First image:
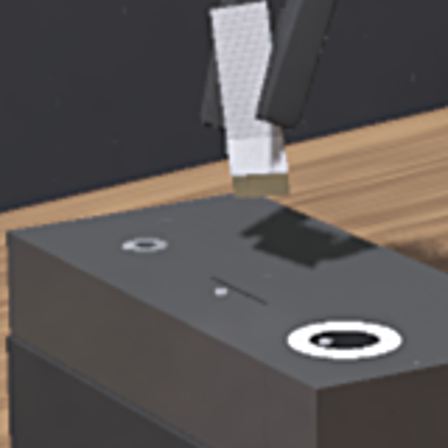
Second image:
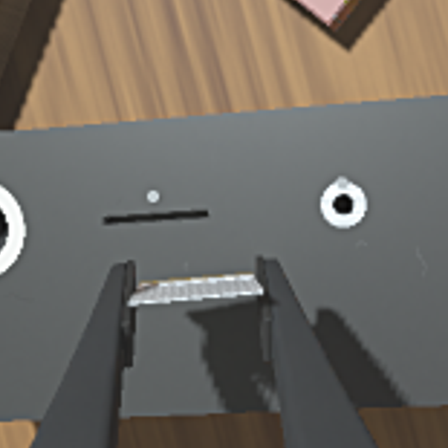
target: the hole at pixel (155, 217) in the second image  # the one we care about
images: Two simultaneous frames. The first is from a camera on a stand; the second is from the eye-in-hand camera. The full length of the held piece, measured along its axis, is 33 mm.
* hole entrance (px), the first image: [240, 289]
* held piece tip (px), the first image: [261, 196]
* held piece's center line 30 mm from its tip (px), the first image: [240, 22]
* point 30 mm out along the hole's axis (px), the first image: [238, 117]
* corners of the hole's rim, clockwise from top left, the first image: [209, 277], [215, 276], [270, 302], [265, 303]
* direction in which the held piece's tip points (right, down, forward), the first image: [0.13, 0.99, 0.07]
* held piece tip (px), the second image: [195, 279]
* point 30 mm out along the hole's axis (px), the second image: [98, 223]
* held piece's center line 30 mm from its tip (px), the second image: [196, 295]
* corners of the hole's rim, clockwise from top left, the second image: [104, 217], [206, 210], [207, 216], [104, 223]
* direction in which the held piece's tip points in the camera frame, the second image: [-0.07, -0.04, 1.00]
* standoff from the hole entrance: 12.6 mm
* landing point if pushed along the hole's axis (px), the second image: [213, 273]
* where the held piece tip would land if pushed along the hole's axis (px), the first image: [262, 267]
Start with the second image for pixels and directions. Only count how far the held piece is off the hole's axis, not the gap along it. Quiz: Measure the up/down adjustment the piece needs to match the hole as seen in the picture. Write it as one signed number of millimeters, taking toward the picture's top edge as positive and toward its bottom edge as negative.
+9.5 mm
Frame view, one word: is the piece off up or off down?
down
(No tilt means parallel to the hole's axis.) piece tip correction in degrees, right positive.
14.2
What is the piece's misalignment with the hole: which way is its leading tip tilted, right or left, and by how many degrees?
Left, 14.2 degrees
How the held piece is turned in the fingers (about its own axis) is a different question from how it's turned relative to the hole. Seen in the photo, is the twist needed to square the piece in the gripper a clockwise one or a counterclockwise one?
It's a clockwise twist.
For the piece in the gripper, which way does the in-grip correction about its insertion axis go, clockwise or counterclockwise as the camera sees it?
clockwise
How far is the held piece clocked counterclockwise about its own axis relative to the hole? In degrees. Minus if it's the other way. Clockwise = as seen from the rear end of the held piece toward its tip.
0.7
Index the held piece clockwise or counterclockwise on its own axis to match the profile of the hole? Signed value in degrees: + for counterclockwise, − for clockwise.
-0.7
